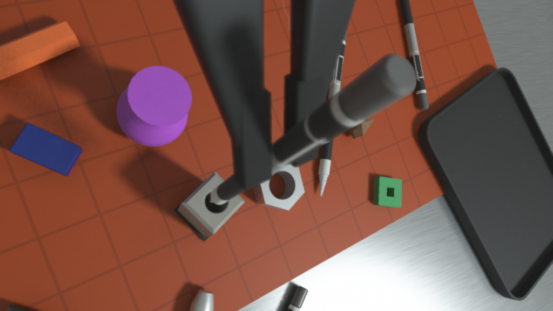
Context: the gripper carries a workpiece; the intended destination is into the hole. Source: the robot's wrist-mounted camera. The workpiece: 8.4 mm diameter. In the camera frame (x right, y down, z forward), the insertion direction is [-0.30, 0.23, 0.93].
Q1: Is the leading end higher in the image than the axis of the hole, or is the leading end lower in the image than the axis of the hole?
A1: lower
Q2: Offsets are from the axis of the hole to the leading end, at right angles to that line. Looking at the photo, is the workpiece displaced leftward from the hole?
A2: Yes
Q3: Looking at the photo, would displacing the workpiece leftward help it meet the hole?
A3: No
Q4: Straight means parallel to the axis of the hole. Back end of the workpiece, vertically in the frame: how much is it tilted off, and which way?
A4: 3°, up
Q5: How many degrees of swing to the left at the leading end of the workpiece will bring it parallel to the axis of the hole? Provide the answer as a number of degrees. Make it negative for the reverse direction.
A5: -6
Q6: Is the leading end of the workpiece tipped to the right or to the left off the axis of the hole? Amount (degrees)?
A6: 6 deg left
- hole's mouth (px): [216, 201]
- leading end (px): [210, 201]
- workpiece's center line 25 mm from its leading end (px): [223, 193]
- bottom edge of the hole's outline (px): [215, 213]
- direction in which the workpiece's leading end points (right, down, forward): [-0.39, 0.27, 0.88]
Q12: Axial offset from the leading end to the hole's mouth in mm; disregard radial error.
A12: Unclear when looking along the axis: roughly 15 to 38 mm. A side view would settle it.
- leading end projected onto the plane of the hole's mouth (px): [206, 205]
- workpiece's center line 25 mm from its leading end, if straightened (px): [218, 195]
